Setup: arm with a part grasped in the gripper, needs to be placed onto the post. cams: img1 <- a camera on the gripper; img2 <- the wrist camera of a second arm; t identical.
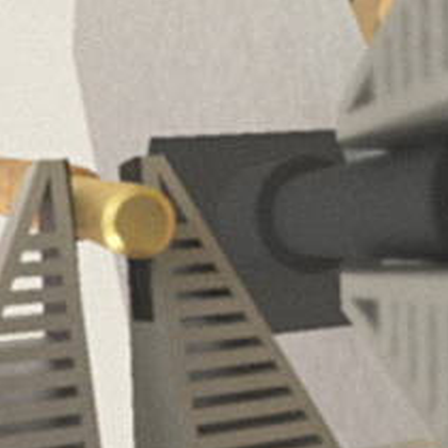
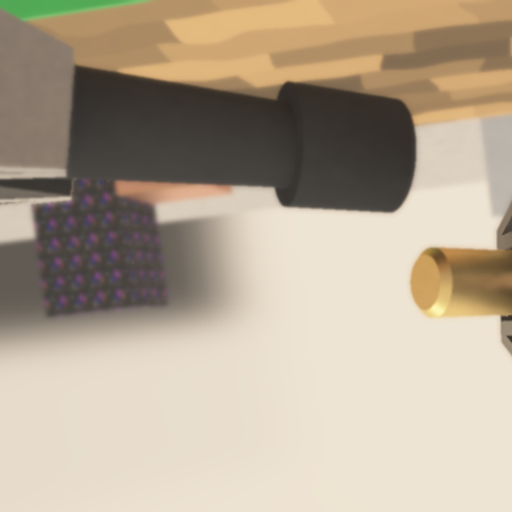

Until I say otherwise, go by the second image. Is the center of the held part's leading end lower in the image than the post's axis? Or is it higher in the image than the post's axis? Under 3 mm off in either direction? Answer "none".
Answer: Higher
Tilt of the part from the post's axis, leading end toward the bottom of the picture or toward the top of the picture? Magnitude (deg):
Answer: 1° up
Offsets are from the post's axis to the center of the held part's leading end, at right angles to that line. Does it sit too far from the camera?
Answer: Yes.
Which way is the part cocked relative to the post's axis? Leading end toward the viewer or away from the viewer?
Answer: Toward
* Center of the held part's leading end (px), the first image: [268, 219]
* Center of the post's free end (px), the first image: [141, 222]
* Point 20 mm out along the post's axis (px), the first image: [186, 234]
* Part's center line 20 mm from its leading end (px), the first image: [329, 213]
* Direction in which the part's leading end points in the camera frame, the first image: [-0.42, -0.02, 0.91]
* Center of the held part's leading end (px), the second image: [393, 157]
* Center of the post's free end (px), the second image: [424, 282]
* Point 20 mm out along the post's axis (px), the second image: [283, 282]
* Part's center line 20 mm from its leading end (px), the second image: [237, 140]
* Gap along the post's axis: 4.3 mm
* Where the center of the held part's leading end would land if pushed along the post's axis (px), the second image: [420, 160]
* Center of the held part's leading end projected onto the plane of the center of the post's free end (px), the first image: [257, 217]
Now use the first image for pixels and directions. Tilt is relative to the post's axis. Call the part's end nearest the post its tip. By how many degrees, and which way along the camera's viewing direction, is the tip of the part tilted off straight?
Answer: 2° away from the camera
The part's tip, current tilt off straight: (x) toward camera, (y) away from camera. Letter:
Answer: y
